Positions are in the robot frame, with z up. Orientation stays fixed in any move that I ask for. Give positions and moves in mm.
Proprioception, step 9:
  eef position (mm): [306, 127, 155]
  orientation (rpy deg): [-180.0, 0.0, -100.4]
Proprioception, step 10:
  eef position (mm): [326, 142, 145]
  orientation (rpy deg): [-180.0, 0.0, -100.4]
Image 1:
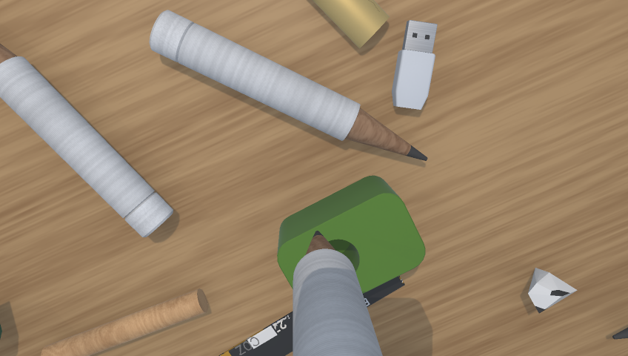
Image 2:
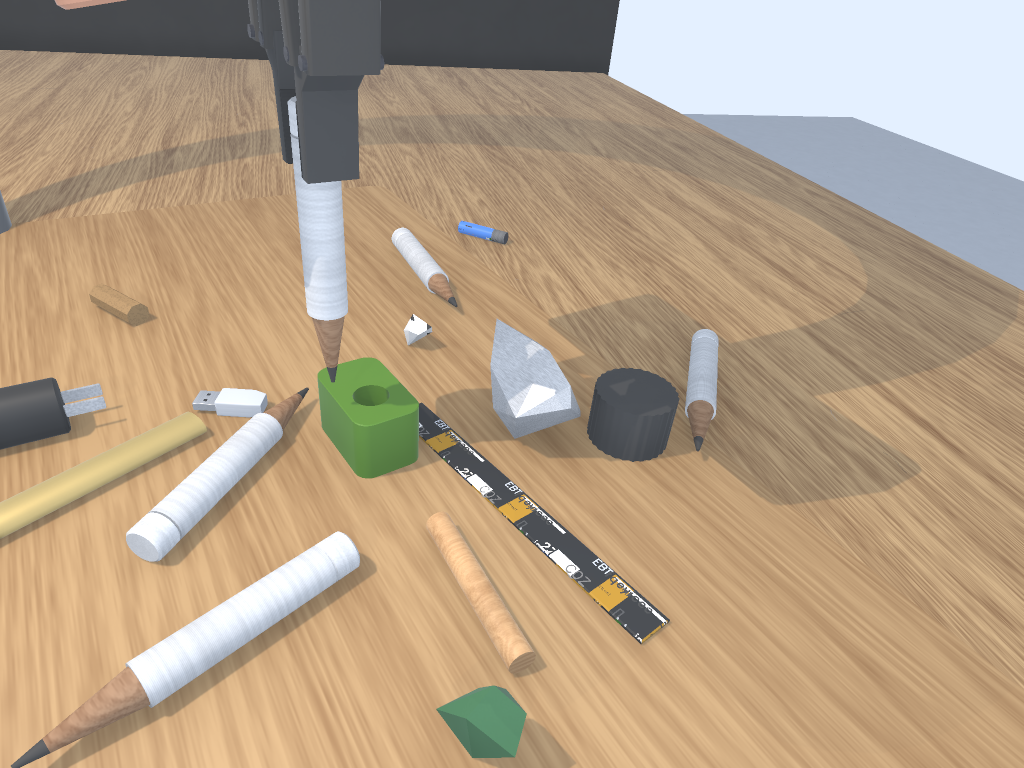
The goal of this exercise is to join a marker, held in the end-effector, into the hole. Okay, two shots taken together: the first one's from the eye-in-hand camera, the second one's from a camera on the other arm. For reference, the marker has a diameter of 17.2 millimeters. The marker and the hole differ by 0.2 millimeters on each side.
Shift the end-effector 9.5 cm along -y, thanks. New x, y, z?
[326, 47, 145]
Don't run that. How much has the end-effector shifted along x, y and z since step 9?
[20, 15, -10]
